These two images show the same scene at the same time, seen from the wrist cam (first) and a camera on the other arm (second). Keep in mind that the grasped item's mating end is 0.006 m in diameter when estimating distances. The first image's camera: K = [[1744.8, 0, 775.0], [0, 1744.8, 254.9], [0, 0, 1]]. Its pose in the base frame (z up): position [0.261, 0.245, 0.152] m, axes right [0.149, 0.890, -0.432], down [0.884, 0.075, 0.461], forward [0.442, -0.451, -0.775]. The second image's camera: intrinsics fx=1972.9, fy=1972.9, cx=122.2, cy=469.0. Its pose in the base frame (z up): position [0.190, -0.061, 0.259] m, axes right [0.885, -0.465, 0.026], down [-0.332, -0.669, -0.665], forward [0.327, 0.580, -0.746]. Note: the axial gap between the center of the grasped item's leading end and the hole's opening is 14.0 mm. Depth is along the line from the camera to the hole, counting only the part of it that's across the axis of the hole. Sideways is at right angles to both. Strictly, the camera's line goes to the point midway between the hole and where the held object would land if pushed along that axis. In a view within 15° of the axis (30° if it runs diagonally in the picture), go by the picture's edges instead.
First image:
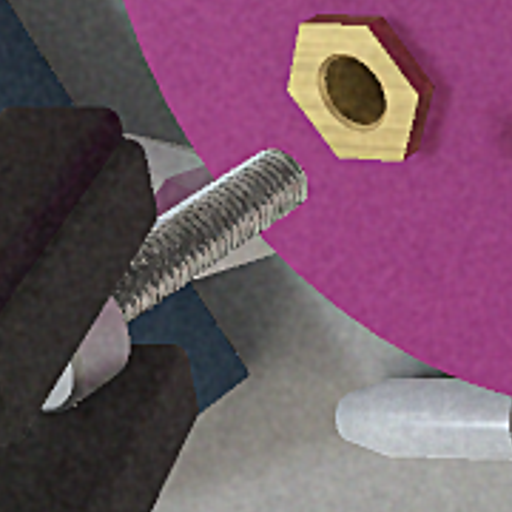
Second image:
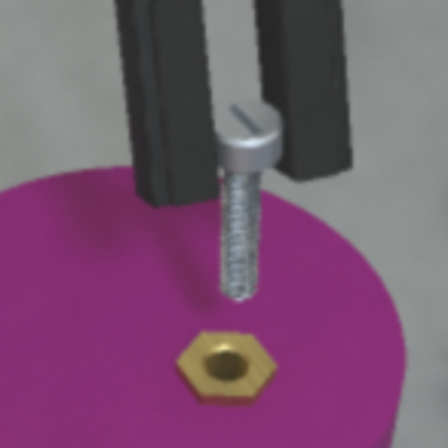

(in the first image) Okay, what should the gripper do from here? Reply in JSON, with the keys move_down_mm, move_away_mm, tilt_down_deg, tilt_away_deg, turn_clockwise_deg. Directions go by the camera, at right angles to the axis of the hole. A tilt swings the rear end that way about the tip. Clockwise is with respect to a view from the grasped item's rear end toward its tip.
{"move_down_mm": -3.1, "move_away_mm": 0.9, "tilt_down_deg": 0, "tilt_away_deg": 3, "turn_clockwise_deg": 0}
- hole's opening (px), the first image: (351, 93)
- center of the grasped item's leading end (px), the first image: (283, 176)
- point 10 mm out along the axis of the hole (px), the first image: (285, 134)
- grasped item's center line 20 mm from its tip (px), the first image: (133, 276)
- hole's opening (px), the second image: (226, 363)
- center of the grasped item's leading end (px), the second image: (238, 288)
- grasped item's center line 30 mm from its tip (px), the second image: (244, 134)
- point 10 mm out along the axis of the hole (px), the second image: (230, 319)
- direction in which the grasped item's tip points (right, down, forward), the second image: [0.01, 0.69, 0.72]
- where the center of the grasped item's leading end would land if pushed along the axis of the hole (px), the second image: (232, 350)
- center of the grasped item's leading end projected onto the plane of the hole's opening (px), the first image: (375, 116)
